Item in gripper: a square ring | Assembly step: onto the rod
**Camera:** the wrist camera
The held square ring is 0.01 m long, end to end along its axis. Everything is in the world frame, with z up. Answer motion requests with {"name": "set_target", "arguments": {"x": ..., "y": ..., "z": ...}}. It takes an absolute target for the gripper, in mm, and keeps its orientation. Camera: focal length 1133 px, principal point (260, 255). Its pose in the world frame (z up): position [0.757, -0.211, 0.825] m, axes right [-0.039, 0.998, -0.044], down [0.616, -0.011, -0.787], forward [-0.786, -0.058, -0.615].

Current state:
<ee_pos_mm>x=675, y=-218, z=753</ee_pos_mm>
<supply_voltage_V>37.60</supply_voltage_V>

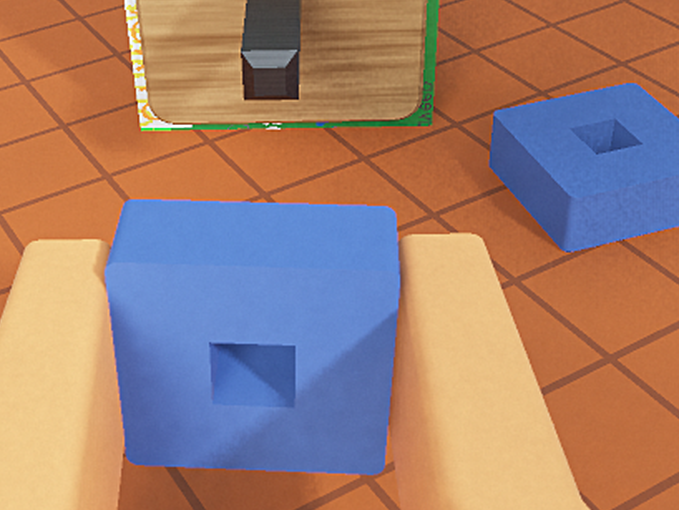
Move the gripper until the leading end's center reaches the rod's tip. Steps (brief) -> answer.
Now at x=675, y=-218, z=753
Move by x=-43, y=0, z=1
x: 675 - 43 = 632
y: -218 + 0 = -218
z: 753 + 1 = 754
Answer: {"name": "set_target", "arguments": {"x": 632, "y": -218, "z": 754}}
